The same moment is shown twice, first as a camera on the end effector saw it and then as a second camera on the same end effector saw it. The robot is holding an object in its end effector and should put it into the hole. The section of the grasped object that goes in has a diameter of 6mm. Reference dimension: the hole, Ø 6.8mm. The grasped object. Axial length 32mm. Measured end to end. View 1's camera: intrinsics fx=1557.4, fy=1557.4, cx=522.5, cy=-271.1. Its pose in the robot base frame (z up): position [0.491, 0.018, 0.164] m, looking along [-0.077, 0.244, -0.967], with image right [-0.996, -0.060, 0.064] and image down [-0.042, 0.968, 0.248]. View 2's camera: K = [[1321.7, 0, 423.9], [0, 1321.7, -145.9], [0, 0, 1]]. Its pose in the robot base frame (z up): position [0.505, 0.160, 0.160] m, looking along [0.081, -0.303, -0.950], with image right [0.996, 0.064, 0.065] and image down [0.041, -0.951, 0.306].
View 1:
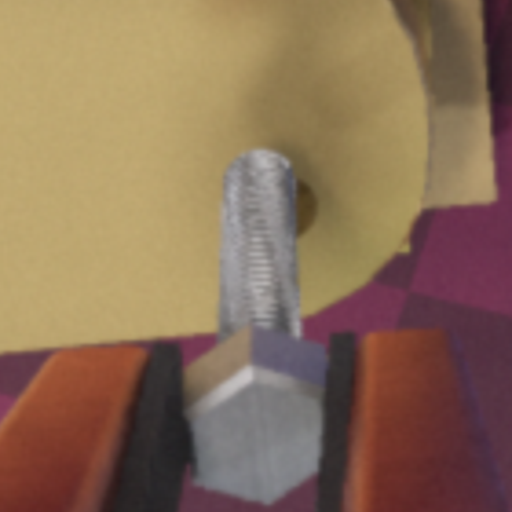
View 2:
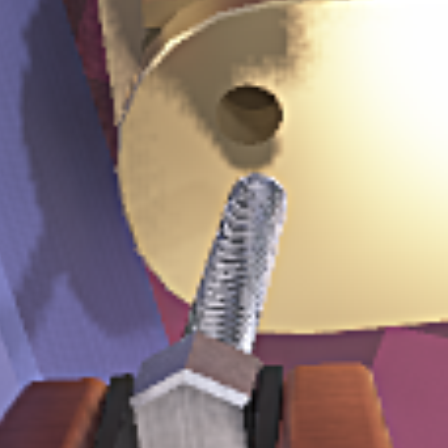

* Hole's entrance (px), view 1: (279, 208)
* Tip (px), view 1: (258, 179)
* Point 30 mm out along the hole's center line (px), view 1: (242, 441)
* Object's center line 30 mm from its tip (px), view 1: (260, 418)
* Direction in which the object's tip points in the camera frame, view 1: [-0.17, -0.25, 0.95]
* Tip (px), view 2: (258, 198)
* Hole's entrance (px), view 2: (249, 115)
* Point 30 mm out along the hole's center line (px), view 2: (226, 301)
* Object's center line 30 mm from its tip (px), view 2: (197, 412)
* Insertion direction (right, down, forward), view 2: [-0.06, -0.31, 0.95]
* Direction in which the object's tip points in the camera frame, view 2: [0.04, -0.30, 0.95]
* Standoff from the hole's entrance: 5.5 mm
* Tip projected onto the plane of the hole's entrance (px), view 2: (261, 168)
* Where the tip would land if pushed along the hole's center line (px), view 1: (264, 145)
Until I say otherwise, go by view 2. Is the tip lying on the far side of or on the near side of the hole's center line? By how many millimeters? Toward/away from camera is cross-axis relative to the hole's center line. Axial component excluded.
Far side, 6.0 mm
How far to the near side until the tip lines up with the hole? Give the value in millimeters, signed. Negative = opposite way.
6.0
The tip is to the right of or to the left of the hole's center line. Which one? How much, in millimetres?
Right, 1.9 mm
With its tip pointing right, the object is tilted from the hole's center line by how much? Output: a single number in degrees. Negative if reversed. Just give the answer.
6
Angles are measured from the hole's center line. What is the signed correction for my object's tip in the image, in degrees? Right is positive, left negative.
-6°
